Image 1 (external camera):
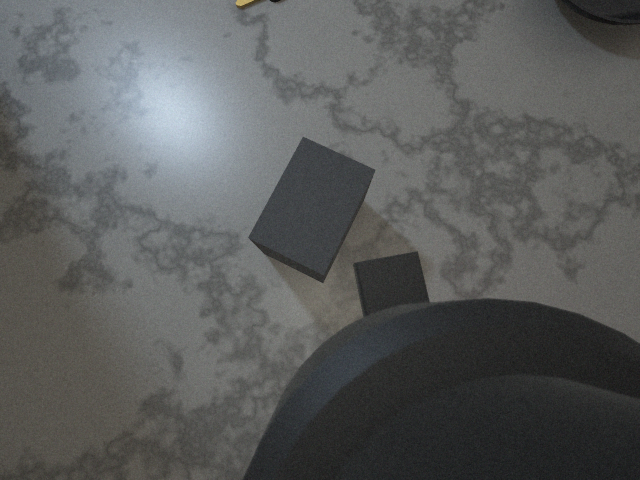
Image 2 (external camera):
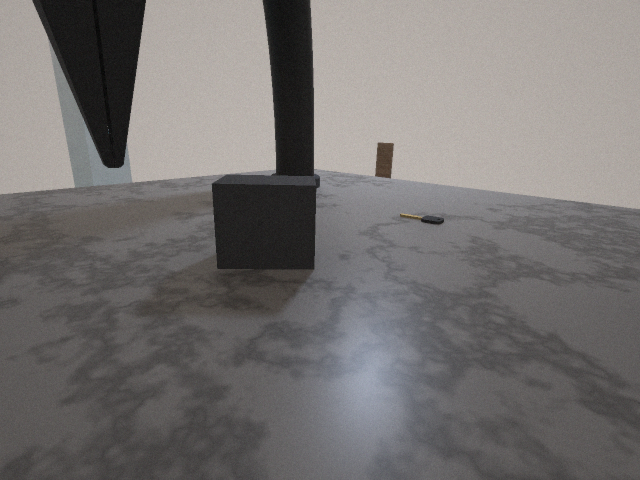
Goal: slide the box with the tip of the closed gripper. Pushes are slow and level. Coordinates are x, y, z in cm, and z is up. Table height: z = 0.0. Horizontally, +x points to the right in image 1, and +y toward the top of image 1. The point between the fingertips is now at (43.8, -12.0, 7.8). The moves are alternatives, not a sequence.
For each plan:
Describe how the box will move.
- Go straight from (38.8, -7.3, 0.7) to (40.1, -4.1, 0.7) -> It slides along with almost no turn.
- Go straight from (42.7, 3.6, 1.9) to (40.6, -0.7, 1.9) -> It slides, and turns counterclockwise by about 15° (seen from above).
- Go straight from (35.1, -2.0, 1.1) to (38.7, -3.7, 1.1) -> It slides, and turns counterclockwise by about 30° (seen from above).
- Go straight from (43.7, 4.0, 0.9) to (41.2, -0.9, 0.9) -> It slides along with almost no turn.
